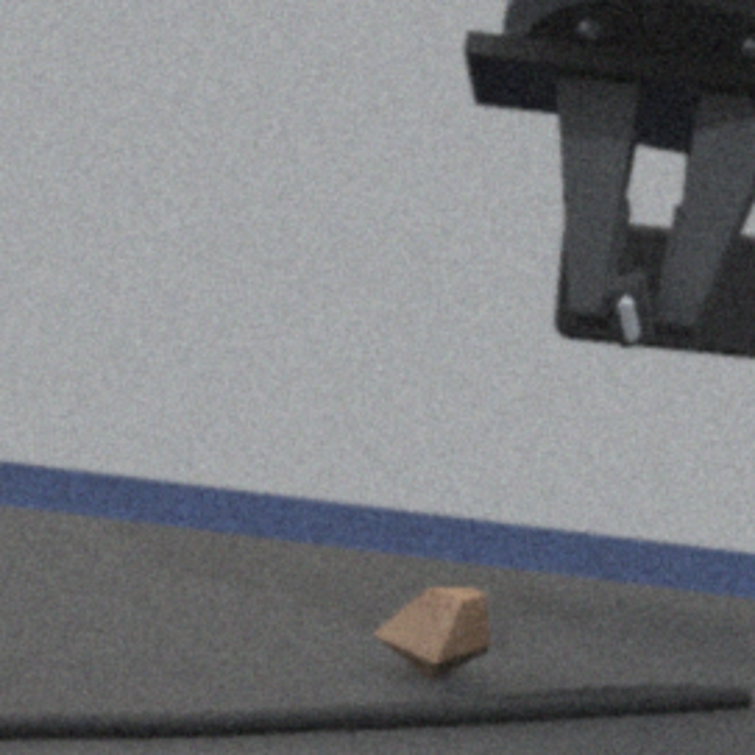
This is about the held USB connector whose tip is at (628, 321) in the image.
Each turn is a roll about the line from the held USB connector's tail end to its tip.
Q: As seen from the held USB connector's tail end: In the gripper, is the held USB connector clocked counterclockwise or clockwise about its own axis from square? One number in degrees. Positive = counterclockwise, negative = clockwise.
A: -18
